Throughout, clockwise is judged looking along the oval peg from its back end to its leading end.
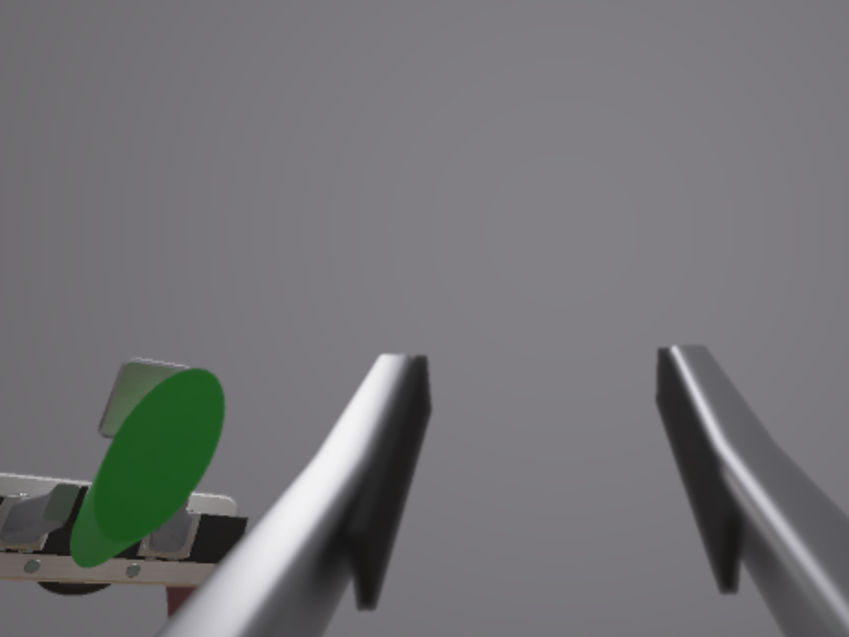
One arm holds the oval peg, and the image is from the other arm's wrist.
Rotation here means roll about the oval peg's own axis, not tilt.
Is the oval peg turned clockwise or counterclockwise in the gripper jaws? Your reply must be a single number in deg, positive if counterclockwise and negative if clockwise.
9

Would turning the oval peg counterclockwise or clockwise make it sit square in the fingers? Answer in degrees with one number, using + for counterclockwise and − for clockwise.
-9
